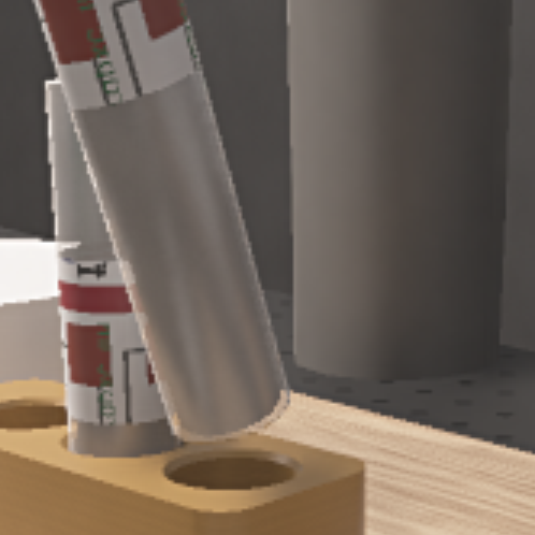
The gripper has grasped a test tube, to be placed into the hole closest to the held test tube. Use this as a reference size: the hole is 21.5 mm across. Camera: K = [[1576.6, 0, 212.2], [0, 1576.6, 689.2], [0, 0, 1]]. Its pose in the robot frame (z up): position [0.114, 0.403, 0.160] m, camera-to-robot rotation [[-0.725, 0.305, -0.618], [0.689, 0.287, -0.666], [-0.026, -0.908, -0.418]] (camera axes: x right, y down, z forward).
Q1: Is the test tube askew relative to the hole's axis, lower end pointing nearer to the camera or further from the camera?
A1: Further
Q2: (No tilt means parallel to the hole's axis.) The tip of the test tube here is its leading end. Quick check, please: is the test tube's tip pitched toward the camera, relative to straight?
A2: No
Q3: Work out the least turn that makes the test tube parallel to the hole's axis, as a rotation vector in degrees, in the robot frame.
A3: [-4, -16, 0]
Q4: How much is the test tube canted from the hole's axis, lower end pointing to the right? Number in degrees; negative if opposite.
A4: 14
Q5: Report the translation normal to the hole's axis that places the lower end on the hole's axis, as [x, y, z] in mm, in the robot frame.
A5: [-0.5, -0.8, 0.0]
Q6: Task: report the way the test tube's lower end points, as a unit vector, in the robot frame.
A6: [-0.28, 0.07, -0.96]
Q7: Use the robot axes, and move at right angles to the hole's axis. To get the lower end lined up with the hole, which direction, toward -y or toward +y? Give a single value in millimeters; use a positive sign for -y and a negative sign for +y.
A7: 0.8
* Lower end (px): [232, 417]
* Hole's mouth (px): [232, 468]
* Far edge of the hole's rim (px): [231, 451]
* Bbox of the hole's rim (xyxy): [169, 451, 295, 487]
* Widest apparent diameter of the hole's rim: 126 px
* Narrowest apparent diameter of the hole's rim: 37 px
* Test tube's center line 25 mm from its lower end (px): [190, 276]
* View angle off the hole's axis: 73 degrees
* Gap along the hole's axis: 9.1 mm
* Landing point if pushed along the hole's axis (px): [233, 470]
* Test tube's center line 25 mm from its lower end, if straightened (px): [229, 264]
